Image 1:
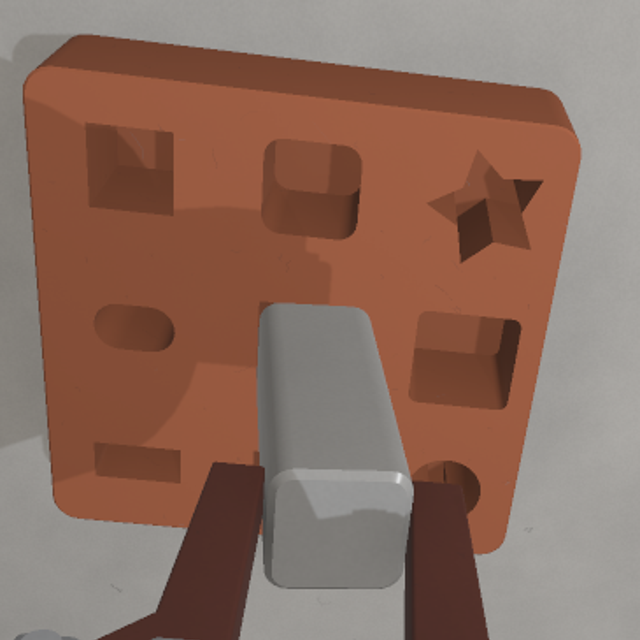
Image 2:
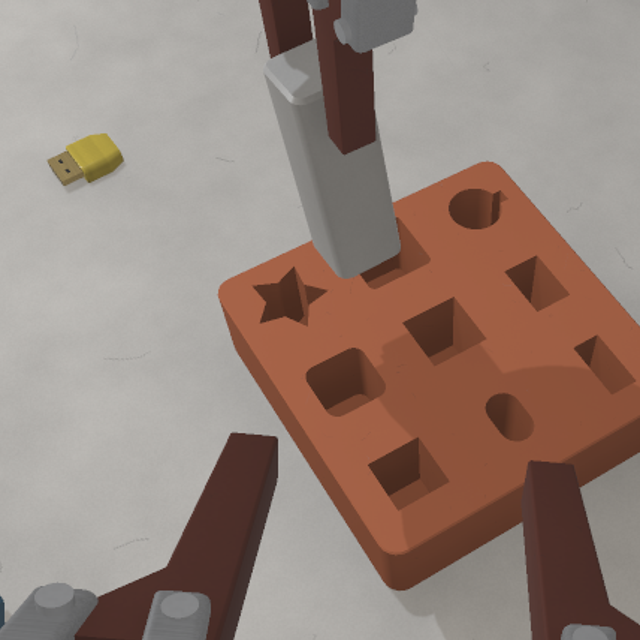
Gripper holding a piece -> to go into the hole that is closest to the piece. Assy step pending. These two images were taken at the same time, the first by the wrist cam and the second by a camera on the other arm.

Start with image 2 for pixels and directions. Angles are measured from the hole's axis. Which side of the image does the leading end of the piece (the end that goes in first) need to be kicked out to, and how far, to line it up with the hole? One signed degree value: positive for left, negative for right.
5.1°
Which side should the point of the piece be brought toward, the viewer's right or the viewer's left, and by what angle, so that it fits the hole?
The viewer's left, 5.1°
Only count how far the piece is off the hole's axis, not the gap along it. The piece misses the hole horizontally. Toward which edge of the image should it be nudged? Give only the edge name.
left
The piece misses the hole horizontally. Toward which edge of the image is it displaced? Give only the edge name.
right
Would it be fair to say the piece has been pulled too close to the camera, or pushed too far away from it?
pushed
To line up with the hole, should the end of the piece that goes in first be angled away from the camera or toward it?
away
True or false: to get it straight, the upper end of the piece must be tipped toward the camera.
True
